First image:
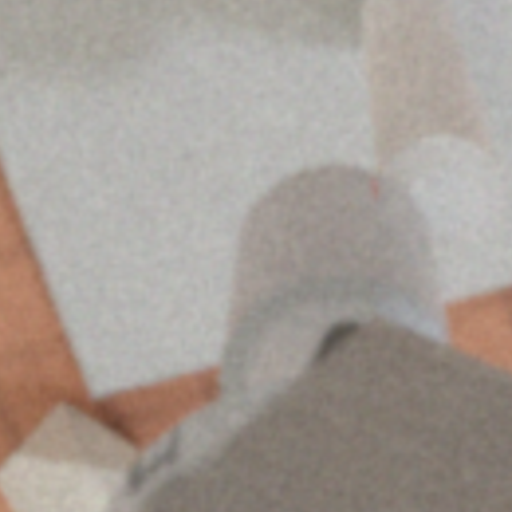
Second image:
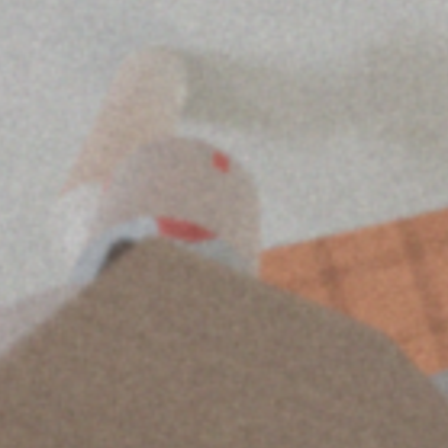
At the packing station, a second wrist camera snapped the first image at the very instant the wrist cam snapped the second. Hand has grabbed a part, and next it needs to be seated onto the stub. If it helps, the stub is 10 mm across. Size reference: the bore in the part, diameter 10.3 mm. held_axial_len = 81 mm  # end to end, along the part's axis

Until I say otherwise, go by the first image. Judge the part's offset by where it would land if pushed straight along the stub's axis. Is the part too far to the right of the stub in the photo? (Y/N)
N
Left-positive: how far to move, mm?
-8.7 mm
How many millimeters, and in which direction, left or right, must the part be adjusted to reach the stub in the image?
8.7 mm, right
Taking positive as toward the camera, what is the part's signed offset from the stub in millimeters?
-2.7 mm
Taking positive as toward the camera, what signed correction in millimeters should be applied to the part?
+2.7 mm
